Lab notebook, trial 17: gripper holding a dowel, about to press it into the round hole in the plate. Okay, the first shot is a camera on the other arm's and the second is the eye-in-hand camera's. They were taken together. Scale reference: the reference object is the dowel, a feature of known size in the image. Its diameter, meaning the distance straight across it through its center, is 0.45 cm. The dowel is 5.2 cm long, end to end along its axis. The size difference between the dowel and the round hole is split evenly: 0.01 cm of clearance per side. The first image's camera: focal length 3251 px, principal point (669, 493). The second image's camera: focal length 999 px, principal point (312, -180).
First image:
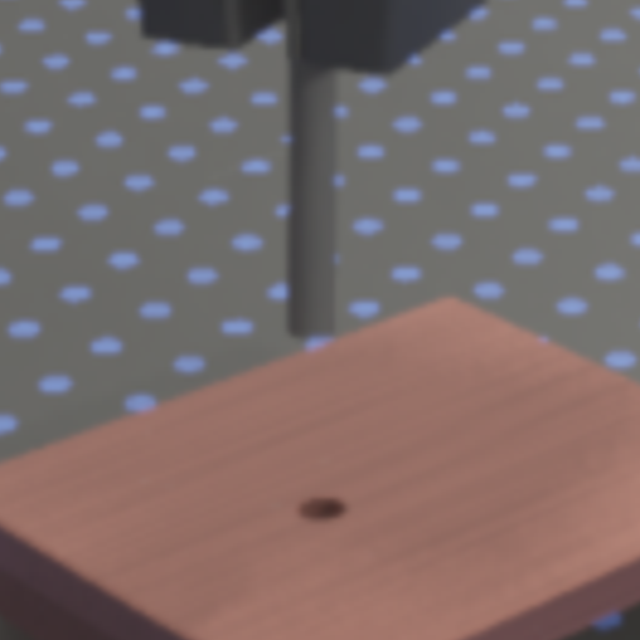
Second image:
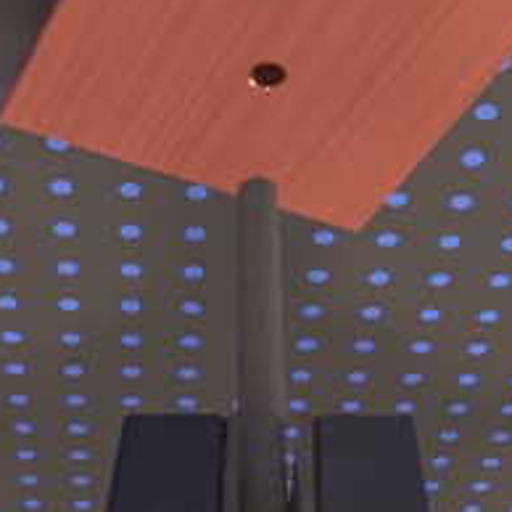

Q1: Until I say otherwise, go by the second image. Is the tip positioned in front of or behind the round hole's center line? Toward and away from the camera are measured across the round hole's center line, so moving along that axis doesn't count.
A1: In front
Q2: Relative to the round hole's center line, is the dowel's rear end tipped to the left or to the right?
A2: Right
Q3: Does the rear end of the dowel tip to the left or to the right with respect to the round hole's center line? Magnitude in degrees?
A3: Right, 2 deg
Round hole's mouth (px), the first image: (321, 507)
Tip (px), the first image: (311, 330)
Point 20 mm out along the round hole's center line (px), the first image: (315, 316)
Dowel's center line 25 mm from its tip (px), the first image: (312, 76)
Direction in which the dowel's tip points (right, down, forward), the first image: [-0.06, 0.89, 0.46]
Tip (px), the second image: (257, 189)
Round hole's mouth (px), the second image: (267, 75)
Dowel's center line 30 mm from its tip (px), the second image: (262, 474)
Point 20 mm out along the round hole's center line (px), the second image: (266, 210)
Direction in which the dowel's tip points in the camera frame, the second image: [-0.06, -0.53, 0.84]
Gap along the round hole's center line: 18.0 mm
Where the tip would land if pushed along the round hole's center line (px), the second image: (260, 70)
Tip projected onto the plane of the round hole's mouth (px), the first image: (316, 501)
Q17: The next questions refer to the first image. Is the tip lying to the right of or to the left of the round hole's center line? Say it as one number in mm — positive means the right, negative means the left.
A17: -0.5
